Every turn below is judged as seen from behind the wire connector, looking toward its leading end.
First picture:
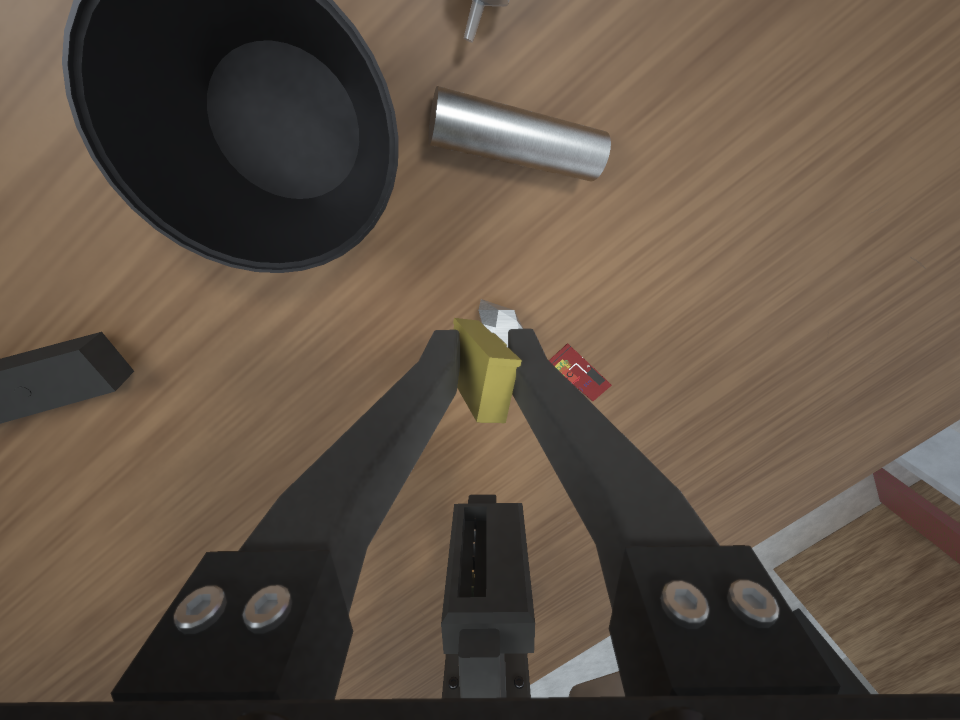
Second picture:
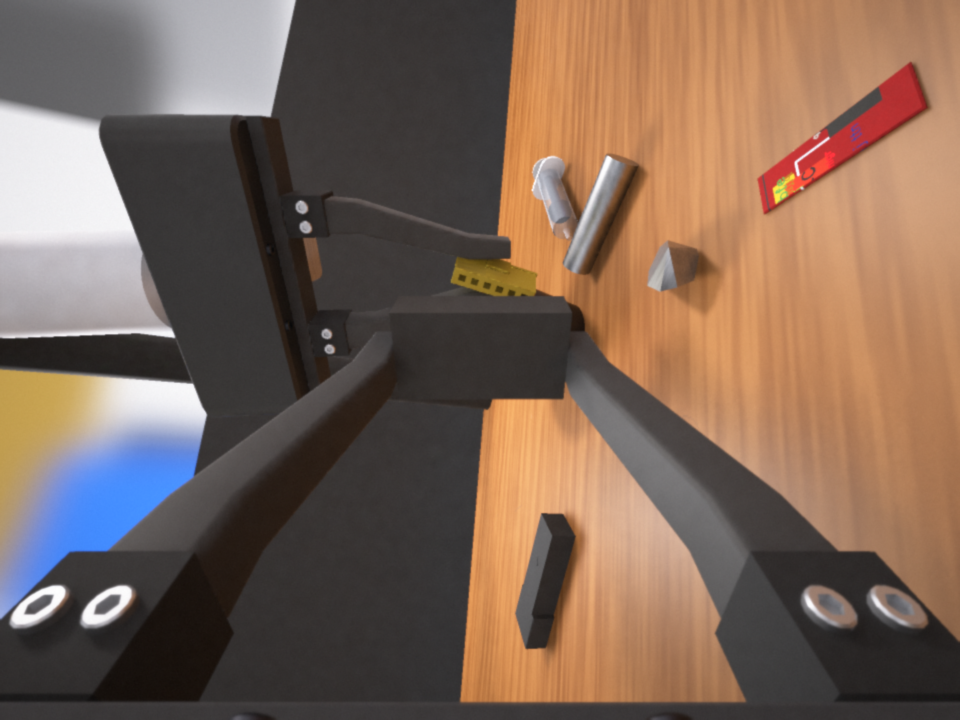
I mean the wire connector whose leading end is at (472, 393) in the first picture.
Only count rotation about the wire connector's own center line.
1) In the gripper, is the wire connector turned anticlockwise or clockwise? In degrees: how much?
anticlockwise, 18°

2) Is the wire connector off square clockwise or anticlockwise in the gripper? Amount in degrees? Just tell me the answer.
anticlockwise, 18°

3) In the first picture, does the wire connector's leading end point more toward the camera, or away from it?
away
